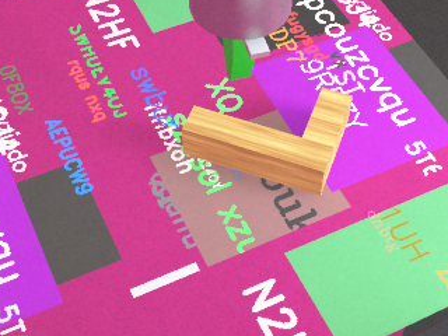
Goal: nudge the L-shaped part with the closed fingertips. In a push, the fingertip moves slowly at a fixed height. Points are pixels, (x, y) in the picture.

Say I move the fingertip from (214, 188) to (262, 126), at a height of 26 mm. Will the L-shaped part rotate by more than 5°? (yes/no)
yes
